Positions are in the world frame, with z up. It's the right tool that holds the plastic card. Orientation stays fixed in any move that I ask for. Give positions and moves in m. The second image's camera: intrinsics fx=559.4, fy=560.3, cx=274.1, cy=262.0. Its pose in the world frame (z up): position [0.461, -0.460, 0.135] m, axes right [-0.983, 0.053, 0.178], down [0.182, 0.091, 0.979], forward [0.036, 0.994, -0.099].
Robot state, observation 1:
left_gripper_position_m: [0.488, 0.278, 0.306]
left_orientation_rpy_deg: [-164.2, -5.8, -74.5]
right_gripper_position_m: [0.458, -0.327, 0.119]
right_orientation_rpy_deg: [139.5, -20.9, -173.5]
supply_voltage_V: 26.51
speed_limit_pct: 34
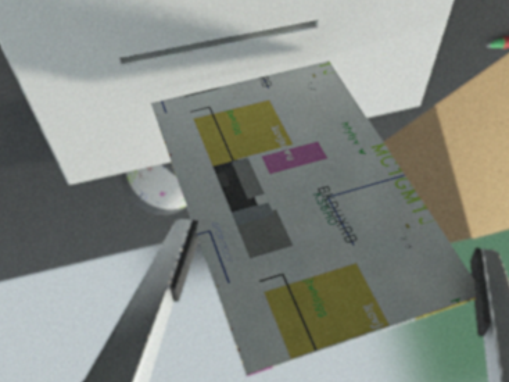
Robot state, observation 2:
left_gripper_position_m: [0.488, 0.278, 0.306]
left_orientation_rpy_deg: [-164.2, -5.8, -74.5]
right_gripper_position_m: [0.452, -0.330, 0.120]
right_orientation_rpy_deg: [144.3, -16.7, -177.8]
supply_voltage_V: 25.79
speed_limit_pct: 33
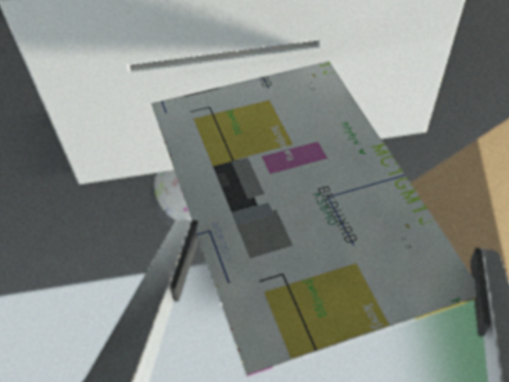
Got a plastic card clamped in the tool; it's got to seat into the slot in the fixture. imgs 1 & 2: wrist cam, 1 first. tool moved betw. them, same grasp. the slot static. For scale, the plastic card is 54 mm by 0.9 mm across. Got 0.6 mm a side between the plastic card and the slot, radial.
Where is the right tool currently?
[0.452, -0.330, 0.120]

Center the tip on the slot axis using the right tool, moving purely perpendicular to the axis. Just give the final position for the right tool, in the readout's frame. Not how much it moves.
[0.455, -0.334, 0.118]
